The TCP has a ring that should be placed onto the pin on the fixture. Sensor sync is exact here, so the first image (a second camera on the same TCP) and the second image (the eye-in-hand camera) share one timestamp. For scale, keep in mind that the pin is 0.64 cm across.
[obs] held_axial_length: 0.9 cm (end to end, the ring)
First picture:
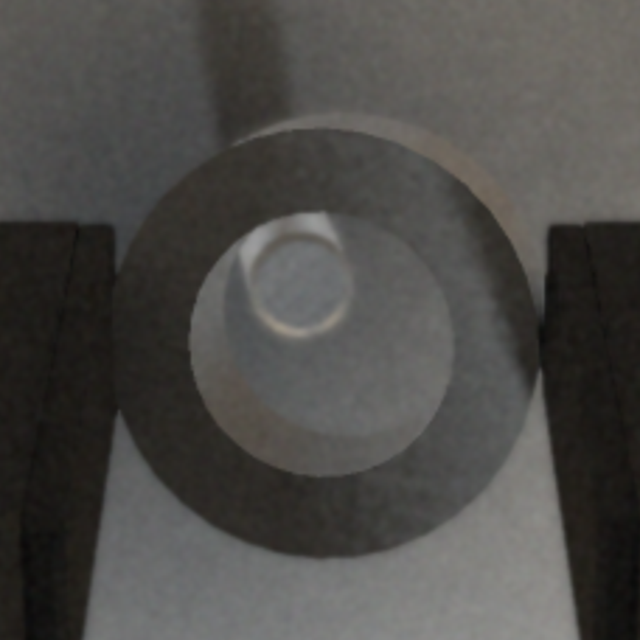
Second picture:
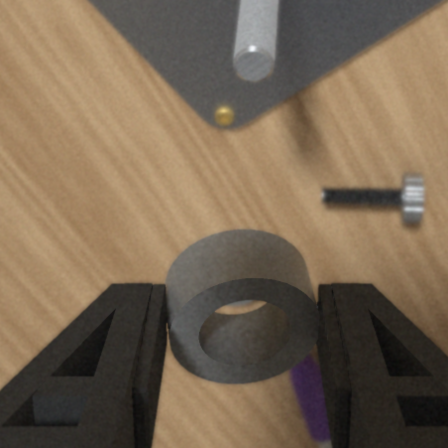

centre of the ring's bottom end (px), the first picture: (345, 313)
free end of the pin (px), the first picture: (301, 285)
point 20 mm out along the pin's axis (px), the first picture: (319, 335)
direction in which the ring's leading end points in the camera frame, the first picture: [0.12, -0.07, 0.99]
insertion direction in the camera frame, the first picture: [-0.06, -0.06, 1.00]
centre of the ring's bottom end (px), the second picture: (236, 282)
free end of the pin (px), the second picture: (253, 66)
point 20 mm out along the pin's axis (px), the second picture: (246, 143)
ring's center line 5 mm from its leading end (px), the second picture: (241, 311)
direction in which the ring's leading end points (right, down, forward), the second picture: [-0.12, -0.65, 0.75]
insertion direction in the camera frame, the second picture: [0.06, -0.66, 0.75]
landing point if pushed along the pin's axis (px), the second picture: (253, 91)
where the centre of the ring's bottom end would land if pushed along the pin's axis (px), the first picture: (300, 210)
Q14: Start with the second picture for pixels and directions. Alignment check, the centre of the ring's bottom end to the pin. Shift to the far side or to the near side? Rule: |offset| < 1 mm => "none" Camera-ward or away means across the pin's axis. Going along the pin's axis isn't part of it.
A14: near side
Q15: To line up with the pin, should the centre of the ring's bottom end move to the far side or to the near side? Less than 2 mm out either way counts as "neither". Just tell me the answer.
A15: near side
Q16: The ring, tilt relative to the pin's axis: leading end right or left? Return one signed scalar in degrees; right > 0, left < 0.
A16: -10.4
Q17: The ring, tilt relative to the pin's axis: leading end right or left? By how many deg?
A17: left, 10.4°
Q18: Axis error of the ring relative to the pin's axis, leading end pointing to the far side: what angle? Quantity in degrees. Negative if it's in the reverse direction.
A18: +1.2
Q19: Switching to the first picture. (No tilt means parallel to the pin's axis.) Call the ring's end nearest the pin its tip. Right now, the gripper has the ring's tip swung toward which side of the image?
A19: Right
